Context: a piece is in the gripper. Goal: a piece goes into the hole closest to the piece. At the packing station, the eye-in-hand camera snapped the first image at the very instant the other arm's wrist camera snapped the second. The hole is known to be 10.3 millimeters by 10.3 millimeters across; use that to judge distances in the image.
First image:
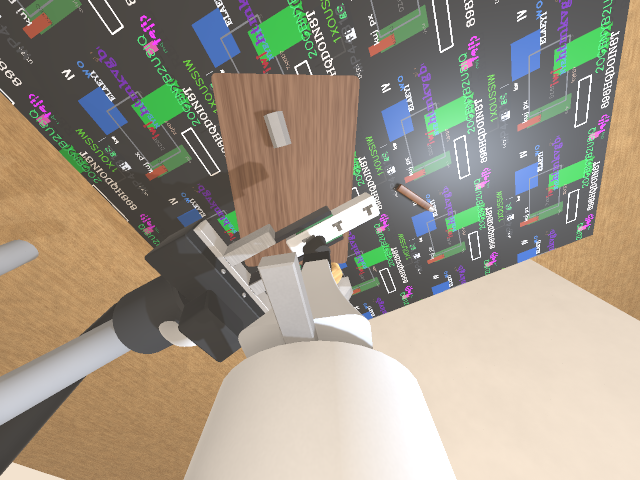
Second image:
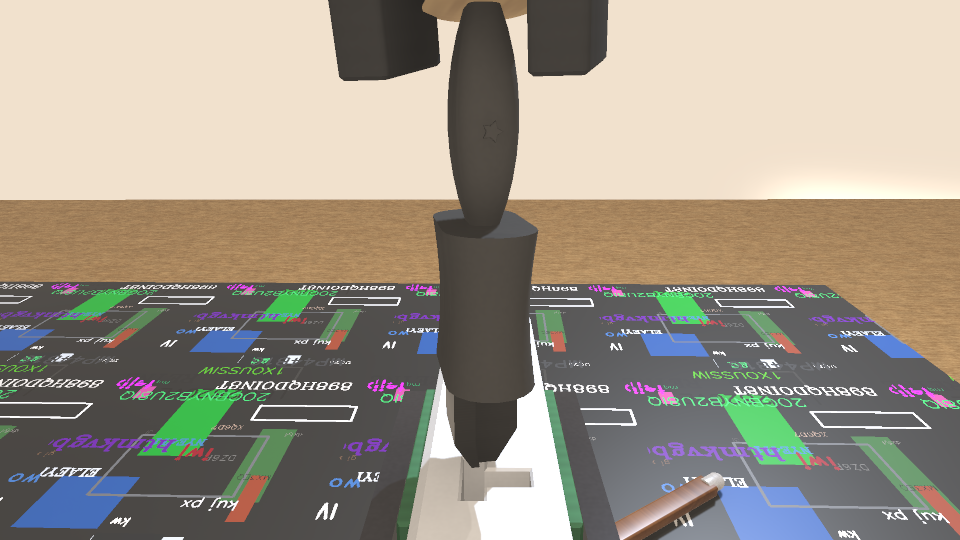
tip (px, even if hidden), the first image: x=311, y=238
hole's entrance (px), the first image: x=308, y=242
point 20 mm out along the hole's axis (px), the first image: x=311, y=251
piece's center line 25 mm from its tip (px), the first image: x=315, y=249
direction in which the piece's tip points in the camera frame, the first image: [-0.17, -0.41, 0.90]
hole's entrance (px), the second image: x=496, y=477
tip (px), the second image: x=482, y=459
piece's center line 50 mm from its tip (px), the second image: x=481, y=135
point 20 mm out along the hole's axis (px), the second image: x=496, y=354
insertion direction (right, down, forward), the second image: [0.00, 0.96, 0.26]
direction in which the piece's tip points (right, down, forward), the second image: [0.00, 0.97, 0.25]
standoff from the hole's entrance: 0 mm
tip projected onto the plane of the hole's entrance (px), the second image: x=482, y=460
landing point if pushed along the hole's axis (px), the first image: x=311, y=238
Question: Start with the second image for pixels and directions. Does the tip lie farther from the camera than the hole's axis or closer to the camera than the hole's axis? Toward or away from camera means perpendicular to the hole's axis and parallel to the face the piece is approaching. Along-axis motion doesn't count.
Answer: farther
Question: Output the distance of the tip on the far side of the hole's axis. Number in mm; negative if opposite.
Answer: 4
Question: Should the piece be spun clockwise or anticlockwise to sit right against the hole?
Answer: clockwise
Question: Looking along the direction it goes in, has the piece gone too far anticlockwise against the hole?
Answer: Yes
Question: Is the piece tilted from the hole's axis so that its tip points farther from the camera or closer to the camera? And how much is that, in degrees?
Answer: closer, 0.8°
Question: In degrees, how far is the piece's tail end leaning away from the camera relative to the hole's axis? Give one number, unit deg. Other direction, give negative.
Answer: 0.8
